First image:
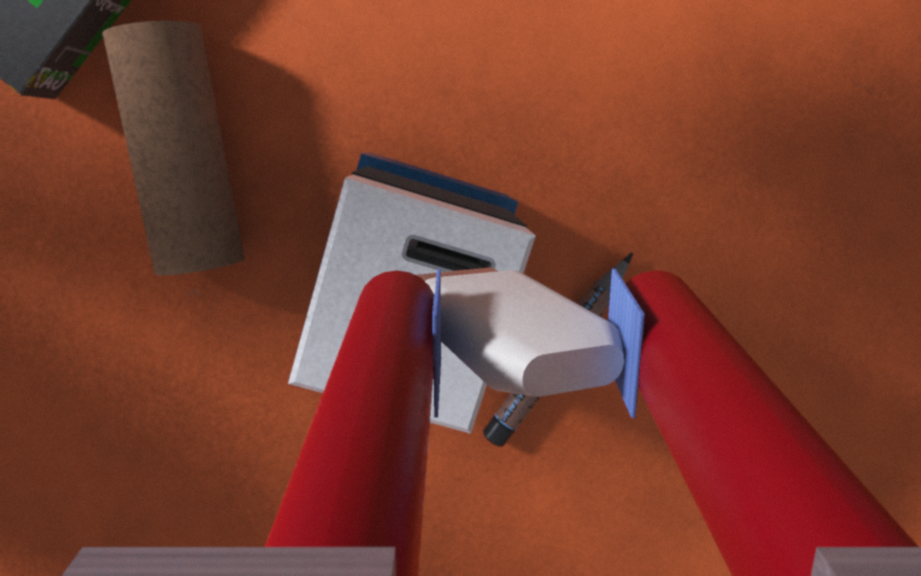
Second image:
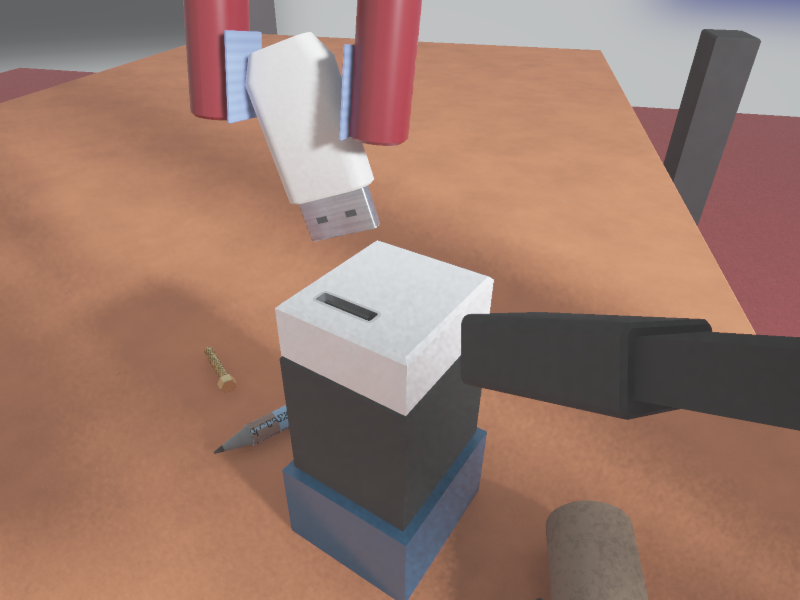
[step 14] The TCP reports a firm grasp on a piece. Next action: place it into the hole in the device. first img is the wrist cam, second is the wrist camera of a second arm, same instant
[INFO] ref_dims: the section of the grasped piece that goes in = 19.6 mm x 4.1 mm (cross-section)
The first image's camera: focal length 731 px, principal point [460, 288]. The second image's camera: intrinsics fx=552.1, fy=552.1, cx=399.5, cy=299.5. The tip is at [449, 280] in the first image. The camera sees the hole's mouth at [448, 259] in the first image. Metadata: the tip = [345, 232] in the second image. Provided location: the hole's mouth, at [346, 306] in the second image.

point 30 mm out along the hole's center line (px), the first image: [453, 283]
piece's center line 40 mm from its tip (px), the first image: [547, 350]
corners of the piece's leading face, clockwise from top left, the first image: [403, 275], [493, 266], [493, 285], [403, 295]
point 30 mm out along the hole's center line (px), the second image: [341, 211]
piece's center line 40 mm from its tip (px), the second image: [291, 78]
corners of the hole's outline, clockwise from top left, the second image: [314, 299], [324, 292], [379, 313], [369, 321]
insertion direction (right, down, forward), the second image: [-0.01, 0.83, 0.55]
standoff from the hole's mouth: 23.5 mm
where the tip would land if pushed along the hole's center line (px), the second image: [349, 305]
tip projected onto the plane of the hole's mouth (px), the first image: [446, 262]
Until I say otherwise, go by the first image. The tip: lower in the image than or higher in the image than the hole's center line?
lower
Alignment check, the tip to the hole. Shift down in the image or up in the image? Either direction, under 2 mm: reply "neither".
neither
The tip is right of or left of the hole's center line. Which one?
left
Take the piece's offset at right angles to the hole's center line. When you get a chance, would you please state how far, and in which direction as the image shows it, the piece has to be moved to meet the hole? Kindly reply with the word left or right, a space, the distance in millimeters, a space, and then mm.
right 0.6 mm
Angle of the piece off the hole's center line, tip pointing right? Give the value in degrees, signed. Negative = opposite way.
-20
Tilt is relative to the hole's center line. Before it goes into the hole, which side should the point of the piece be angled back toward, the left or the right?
It should be angled back toward the right.
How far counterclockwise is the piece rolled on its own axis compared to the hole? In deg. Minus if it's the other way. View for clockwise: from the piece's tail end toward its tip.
17
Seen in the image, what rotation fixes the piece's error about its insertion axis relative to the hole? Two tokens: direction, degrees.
clockwise 17
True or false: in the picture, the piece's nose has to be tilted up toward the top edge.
False
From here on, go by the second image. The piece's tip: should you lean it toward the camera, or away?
away
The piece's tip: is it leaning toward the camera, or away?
toward
